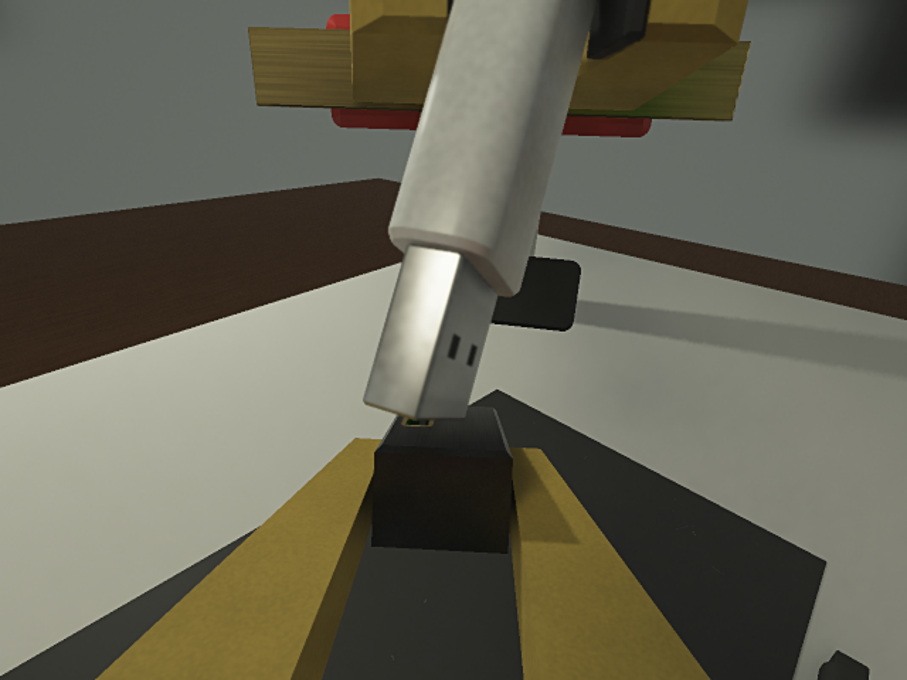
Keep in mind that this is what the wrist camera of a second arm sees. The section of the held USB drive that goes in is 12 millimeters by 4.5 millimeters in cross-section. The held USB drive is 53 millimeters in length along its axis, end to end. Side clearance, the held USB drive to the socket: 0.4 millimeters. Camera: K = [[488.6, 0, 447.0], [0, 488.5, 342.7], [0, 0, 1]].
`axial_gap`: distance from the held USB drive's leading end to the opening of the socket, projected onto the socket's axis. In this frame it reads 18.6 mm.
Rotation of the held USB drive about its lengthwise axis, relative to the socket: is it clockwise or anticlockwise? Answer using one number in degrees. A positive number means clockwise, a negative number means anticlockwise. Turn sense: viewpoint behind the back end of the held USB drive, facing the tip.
18
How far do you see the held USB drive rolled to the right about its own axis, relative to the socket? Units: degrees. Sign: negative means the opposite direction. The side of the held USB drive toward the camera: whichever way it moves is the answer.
-18
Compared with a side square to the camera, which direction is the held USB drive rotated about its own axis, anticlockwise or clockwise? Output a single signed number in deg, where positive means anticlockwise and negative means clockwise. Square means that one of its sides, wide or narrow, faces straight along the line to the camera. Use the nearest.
-20
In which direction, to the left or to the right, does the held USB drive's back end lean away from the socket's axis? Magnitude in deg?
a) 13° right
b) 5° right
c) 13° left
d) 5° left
a
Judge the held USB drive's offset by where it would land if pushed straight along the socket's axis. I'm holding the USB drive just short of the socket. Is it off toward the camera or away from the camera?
It's off toward the camera.
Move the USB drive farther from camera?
Yes
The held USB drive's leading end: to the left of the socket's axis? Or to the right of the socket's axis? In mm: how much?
0 mm
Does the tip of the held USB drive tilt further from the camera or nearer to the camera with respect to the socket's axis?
Nearer
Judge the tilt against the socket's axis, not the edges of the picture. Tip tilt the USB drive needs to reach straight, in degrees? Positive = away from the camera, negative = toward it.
+7°
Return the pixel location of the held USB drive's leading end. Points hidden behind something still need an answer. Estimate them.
(418, 413)
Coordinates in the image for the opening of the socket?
(419, 419)
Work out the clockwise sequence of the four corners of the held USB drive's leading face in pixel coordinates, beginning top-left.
(359, 403), (420, 407), (464, 420), (417, 421)
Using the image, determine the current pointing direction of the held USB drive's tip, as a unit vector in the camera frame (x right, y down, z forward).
[-0.27, 0.96, -0.06]
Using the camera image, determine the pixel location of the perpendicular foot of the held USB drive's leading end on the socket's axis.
(422, 342)
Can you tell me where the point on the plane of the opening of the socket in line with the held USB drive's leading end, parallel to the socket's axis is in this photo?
(410, 633)
